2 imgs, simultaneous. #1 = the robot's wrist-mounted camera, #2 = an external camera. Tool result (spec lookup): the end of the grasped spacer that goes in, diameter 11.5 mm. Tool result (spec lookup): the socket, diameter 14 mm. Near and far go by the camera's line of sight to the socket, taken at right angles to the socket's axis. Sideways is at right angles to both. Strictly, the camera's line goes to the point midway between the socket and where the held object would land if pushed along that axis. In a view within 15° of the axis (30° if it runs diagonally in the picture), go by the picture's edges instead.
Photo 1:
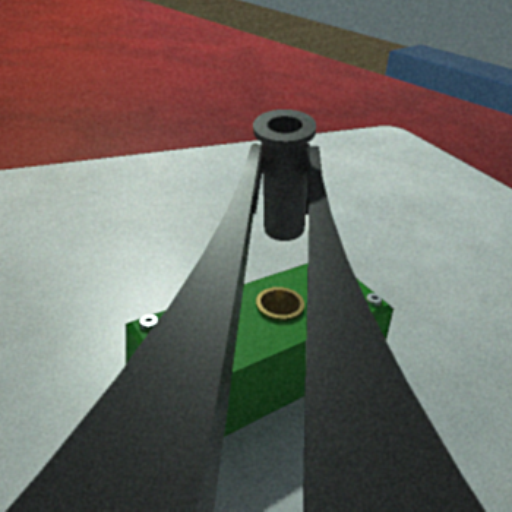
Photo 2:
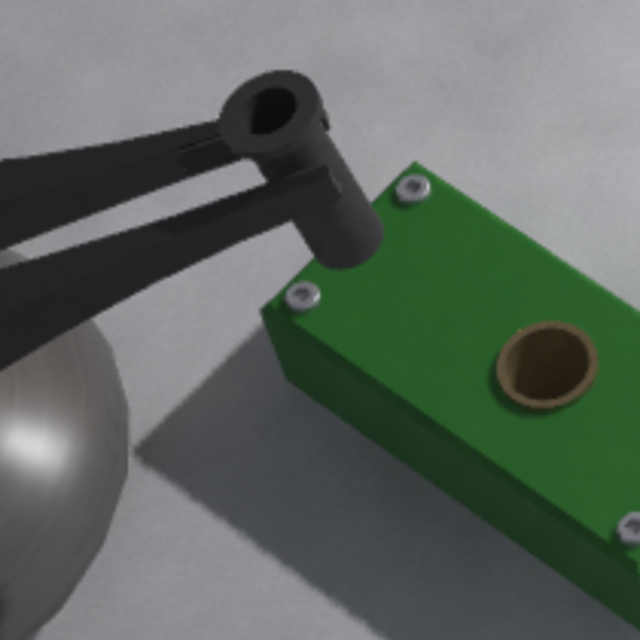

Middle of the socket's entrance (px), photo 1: (280, 302)
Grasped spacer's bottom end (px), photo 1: (284, 227)
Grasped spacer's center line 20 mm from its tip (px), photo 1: (284, 167)
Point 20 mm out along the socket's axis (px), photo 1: (287, 253)
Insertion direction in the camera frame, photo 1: [-0.14, 0.91, 0.39]
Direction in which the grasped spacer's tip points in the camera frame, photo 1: [-0.04, 0.84, 0.54]
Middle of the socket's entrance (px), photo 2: (547, 364)
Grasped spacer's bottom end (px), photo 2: (348, 240)
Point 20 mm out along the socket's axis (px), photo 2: (529, 299)
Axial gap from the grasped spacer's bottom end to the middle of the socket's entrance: 44 mm
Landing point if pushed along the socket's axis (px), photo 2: (399, 386)
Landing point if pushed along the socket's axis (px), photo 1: (268, 350)
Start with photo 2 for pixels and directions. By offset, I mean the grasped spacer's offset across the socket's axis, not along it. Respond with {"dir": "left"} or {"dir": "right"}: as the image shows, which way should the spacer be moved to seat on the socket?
{"dir": "right"}
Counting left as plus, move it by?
-24 mm
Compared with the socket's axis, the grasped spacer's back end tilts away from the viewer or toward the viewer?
Away
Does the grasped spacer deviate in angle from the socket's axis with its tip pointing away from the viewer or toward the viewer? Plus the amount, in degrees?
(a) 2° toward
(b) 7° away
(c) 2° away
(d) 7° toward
d
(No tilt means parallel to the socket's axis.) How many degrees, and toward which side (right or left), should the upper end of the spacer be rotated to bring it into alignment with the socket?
9° to the right
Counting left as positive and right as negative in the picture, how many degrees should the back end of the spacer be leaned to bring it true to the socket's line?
-9°
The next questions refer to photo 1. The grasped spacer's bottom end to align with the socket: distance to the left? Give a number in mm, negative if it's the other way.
-2
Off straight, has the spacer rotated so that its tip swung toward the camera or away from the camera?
Away from the camera
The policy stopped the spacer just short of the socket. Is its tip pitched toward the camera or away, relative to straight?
Its tip is pitched away from the camera.
